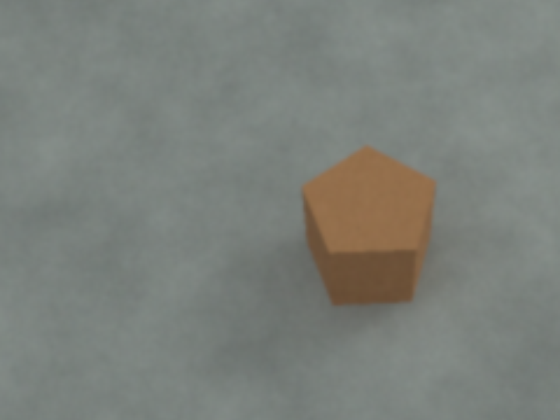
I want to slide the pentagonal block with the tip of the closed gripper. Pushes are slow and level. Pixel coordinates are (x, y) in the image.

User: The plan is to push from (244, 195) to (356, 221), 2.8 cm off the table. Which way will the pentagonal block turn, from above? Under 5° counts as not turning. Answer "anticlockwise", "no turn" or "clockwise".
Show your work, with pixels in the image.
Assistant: In the image, it goes mostly right.
The center of mass is at (369, 230). Projected to the push's height, it's at (369, 220).
The push's line passes through the center of mass.
Pushing right, through the center of mass, slides it with almost no turn.
Answer: no turn
